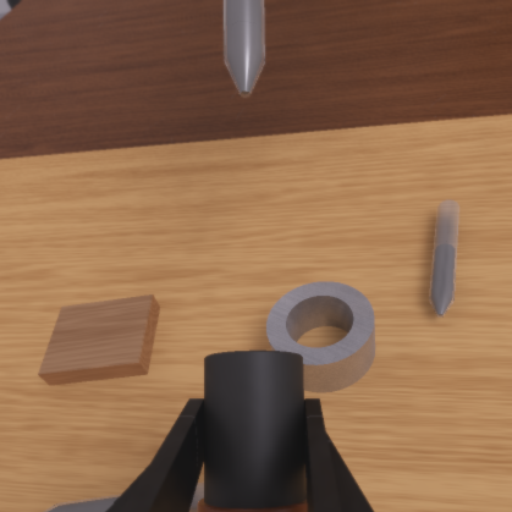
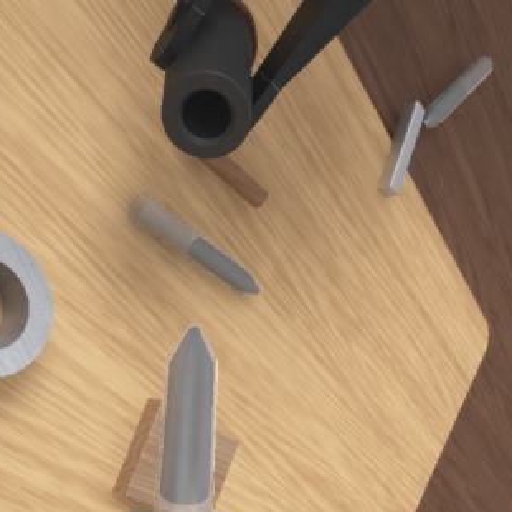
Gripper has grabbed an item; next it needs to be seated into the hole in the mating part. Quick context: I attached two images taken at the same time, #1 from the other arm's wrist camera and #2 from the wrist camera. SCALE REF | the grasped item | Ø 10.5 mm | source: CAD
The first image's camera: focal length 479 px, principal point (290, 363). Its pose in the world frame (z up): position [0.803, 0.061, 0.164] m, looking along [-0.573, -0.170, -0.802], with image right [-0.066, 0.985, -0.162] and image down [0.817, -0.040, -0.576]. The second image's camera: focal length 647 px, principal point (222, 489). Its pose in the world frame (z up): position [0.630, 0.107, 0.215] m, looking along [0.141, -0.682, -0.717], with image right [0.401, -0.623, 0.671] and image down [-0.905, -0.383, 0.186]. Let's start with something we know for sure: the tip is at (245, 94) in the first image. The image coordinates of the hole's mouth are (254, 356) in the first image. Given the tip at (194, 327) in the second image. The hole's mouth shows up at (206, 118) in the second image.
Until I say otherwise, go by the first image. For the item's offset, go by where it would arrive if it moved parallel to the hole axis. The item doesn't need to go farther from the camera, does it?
No, it doesn't.
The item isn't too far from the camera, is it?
Yes, it is.
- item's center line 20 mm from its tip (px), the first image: (244, 22)
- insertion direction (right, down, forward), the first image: [0.02, 0.99, -0.11]
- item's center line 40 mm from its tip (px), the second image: (184, 497)
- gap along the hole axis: 68 mm
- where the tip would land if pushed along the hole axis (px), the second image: (206, 127)
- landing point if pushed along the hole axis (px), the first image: (248, 358)
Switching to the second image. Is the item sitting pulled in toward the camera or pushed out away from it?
Pushed out away from the camera, 2 mm.
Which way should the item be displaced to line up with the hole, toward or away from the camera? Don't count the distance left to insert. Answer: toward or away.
toward
